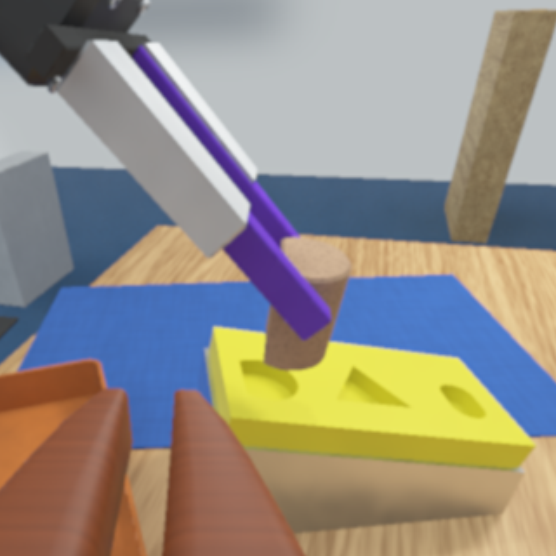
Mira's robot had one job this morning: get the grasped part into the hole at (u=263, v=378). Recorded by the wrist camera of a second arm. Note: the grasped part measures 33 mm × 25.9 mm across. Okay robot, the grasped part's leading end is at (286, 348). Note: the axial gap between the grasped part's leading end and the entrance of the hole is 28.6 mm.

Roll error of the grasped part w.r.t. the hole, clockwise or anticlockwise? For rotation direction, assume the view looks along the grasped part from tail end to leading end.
Clockwise

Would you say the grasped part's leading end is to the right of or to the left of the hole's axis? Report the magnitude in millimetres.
Right, 5.7 mm

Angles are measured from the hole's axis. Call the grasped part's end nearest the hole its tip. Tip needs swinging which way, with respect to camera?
Toward the camera.

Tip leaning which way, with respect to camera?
Away from the camera.

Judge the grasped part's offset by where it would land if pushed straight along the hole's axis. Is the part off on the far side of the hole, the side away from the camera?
No

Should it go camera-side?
No.
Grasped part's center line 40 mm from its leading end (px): (306, 258)
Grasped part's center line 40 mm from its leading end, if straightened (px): (316, 254)
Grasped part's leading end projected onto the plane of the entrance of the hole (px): (268, 402)
